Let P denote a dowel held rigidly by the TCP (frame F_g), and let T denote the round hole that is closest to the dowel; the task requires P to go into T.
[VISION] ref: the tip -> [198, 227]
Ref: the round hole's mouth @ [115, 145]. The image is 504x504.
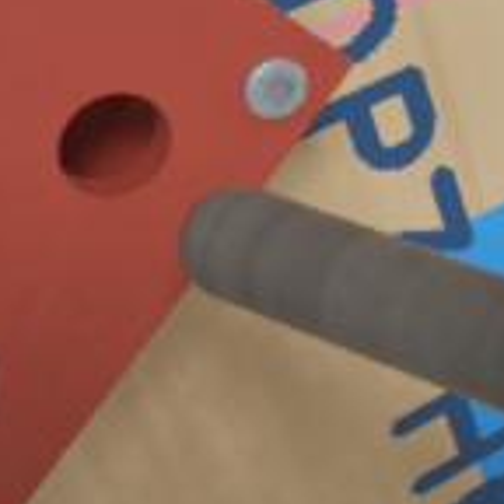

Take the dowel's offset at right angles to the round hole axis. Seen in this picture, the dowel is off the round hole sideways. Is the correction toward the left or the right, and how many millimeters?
Toward the left, 1.5 mm

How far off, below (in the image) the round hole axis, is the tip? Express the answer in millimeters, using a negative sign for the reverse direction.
1.3

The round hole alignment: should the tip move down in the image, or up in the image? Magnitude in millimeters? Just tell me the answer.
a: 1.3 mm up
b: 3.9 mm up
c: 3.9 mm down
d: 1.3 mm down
a

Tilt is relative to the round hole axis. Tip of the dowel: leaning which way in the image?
Left
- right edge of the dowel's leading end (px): [218, 217]
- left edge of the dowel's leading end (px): [178, 238]
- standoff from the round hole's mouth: 15.7 mm
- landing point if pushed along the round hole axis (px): [136, 155]
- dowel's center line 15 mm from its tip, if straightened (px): [270, 310]
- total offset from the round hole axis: 2.0 mm
